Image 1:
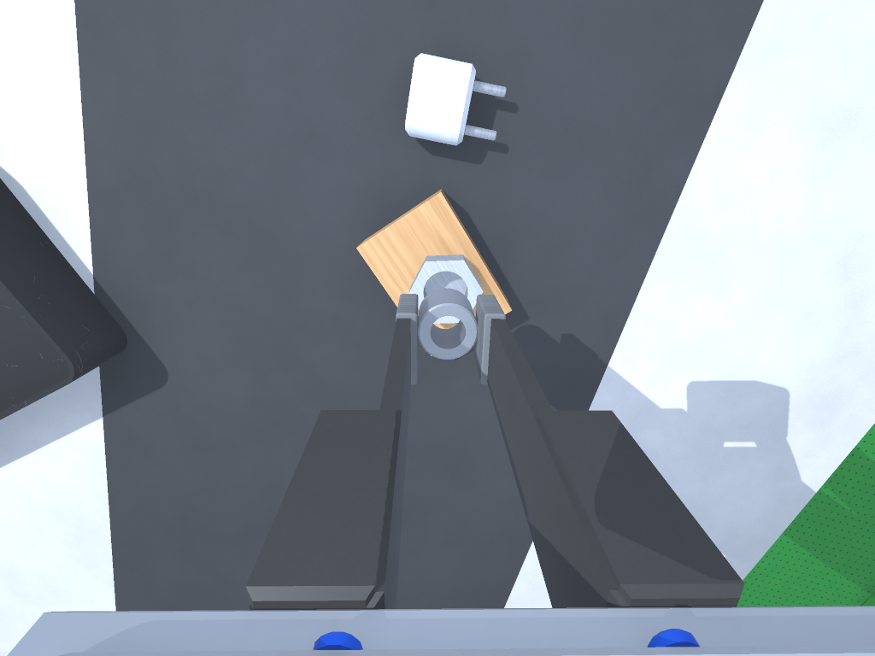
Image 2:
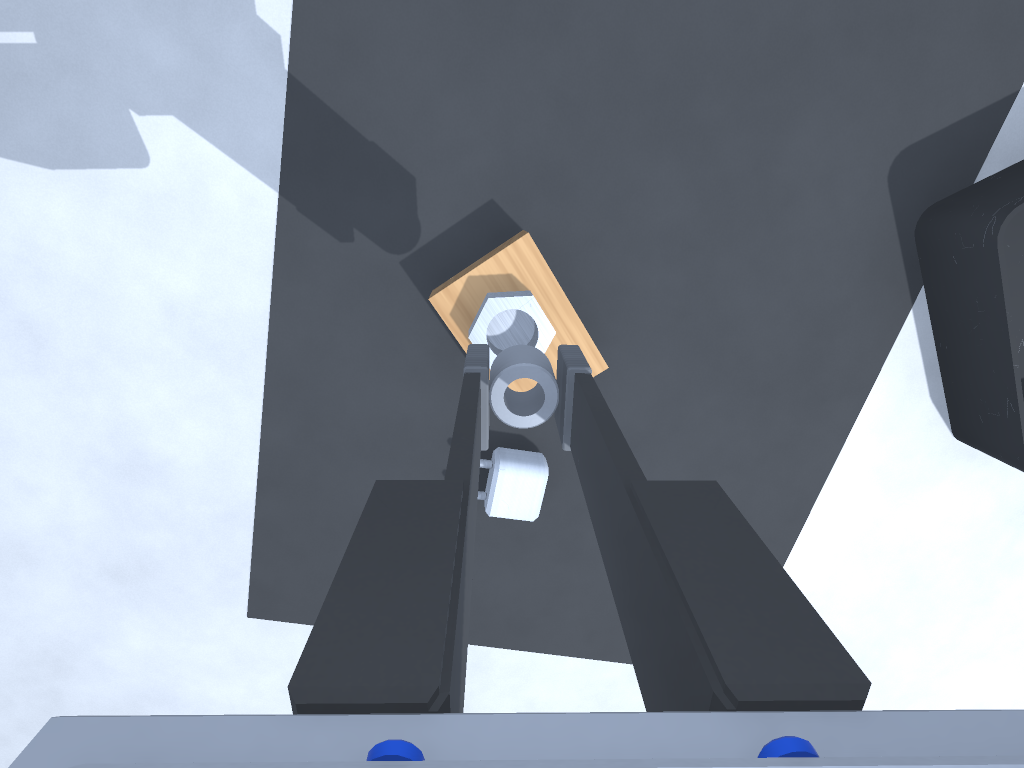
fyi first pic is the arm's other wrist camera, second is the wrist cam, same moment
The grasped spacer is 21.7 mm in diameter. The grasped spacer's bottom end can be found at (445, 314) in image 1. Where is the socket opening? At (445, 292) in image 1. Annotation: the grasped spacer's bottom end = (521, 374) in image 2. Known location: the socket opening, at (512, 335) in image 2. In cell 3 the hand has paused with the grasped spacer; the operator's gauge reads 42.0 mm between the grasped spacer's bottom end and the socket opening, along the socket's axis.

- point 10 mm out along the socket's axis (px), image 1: (445, 298)
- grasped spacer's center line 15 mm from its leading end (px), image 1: (447, 327)
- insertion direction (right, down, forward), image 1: [0.03, -0.37, 0.93]
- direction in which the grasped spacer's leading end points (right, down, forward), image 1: [-0.02, -0.36, 0.93]
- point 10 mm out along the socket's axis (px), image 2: (514, 341)
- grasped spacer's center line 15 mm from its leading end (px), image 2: (523, 390)
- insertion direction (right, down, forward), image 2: [-0.06, -0.34, 0.94]
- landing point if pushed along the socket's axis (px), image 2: (512, 343)
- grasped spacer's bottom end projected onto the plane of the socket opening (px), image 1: (445, 285)
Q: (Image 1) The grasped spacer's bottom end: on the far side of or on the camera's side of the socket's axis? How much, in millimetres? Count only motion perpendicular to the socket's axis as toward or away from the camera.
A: 3.6 mm to the camera's side
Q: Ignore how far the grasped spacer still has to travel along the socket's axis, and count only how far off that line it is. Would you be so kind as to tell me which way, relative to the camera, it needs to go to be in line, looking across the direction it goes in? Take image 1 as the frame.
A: Away from the camera
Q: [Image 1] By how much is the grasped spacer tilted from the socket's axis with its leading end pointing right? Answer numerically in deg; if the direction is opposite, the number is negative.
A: -3
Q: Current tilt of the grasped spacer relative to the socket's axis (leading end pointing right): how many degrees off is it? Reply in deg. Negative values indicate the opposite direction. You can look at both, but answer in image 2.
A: +3
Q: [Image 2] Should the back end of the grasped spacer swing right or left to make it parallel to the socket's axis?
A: right
